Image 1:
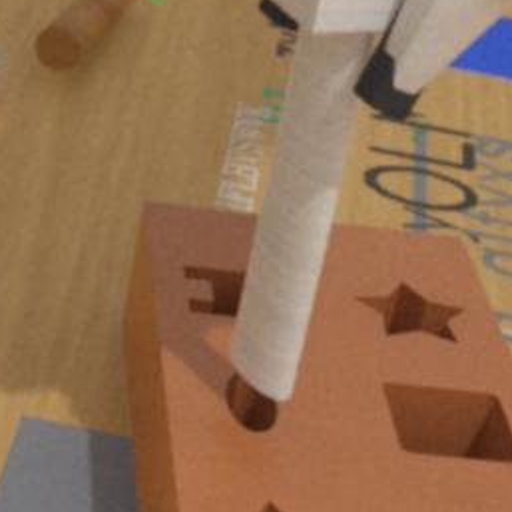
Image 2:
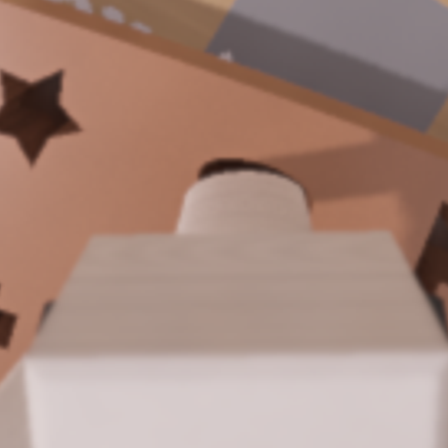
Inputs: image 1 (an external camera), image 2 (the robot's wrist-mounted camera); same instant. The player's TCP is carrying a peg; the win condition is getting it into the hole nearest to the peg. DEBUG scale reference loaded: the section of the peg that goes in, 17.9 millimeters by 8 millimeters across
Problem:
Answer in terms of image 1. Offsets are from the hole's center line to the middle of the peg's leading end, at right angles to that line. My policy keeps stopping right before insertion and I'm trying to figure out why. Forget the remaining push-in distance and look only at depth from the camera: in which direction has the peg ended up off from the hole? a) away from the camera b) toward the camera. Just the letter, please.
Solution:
b
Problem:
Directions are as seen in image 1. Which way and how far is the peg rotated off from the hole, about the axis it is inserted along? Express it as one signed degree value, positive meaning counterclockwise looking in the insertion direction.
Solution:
+21°
